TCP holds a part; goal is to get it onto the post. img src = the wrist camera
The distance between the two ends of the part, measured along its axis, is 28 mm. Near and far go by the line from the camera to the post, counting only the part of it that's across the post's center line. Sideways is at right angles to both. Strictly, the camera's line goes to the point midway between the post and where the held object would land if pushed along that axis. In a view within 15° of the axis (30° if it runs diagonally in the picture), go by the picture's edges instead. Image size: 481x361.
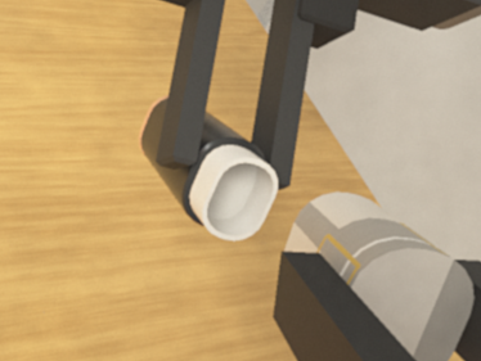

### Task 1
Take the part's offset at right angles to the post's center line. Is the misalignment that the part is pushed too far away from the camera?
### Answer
Yes
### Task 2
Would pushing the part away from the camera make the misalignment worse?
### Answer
Yes
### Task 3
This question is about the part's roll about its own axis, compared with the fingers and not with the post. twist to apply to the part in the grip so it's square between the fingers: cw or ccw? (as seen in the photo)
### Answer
ccw
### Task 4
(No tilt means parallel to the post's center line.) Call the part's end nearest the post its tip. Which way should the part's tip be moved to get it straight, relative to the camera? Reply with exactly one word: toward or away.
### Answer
toward
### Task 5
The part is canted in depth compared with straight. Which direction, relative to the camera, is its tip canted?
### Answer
Away from the camera
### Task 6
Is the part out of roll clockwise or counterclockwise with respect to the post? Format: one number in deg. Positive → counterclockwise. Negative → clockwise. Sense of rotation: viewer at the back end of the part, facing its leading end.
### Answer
7
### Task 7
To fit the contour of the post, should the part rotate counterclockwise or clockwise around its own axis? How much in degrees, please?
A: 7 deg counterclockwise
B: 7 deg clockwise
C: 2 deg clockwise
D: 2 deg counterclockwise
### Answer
B
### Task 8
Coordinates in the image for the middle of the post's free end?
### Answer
(240, 199)
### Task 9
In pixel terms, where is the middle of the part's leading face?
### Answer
(333, 249)
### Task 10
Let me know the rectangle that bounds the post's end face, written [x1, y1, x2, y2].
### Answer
[202, 157, 277, 240]
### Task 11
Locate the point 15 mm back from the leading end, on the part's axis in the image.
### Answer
(365, 282)
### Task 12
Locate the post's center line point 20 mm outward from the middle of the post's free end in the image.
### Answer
(274, 234)
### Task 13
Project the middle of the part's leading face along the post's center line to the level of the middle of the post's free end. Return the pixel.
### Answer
(281, 205)
